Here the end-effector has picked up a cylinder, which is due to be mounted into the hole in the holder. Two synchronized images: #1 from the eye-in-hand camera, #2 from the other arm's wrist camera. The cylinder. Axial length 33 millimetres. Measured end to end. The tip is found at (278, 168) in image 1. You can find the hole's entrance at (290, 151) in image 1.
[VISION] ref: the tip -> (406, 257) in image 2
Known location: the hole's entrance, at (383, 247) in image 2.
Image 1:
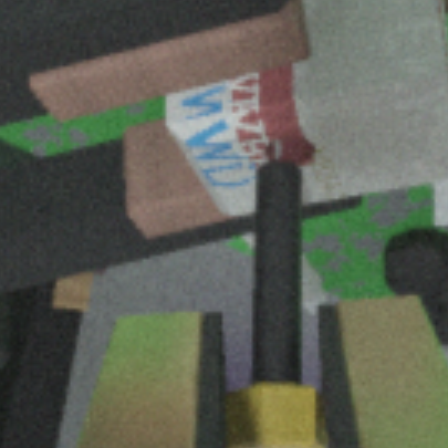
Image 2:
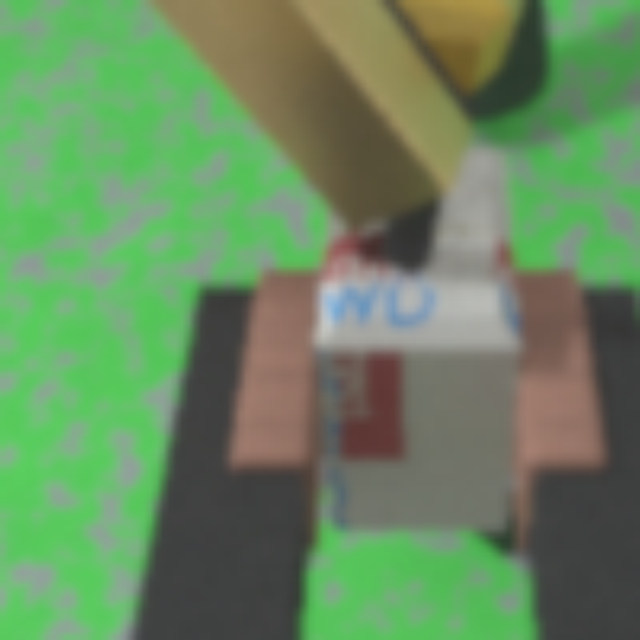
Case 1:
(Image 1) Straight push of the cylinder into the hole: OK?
No. Tilt the cylinder's back end 3° right and 8° toward the camera, pivoting on its tip. Shift the cylinder 1.4 mm right and 2.9 mm toward the camera. Then slide it straight in.
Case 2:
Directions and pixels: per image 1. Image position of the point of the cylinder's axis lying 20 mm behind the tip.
(276, 334)
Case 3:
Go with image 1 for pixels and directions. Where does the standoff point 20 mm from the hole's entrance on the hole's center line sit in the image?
(297, 308)
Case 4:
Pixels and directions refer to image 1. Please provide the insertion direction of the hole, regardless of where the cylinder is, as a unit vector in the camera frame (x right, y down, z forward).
[-0.08, -0.83, 0.55]
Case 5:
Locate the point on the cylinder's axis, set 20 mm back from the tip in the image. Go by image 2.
(430, 113)
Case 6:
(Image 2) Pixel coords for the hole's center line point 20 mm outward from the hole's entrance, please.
(379, 93)
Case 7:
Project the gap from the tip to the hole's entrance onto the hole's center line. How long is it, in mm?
0.5 mm
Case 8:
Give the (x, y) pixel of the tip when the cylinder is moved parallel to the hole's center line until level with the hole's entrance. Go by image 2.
(406, 260)
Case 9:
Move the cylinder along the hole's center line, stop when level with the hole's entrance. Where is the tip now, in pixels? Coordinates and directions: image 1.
(278, 165)
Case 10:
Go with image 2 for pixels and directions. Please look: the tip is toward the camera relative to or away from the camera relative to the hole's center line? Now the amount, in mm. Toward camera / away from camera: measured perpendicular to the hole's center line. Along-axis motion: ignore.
2.1 mm toward
